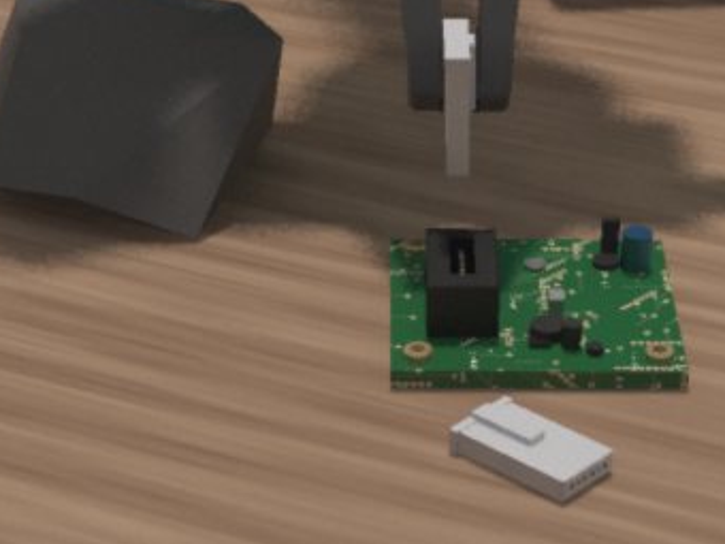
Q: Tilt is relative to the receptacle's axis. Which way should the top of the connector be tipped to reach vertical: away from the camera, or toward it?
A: away
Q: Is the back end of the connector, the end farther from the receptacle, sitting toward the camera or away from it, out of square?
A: Toward the camera
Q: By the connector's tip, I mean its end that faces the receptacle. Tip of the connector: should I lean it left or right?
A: Left.
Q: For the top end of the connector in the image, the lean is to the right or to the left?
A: left
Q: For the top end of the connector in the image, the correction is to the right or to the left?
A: right
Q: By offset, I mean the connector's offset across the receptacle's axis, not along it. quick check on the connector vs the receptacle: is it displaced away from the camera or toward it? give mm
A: away from the camera, 22.7 mm
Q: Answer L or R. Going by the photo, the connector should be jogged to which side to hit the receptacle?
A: R
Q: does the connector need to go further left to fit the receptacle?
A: no
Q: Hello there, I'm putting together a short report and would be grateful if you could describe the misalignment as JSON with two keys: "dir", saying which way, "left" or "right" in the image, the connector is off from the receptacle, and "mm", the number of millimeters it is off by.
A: {"dir": "left", "mm": 1.5}
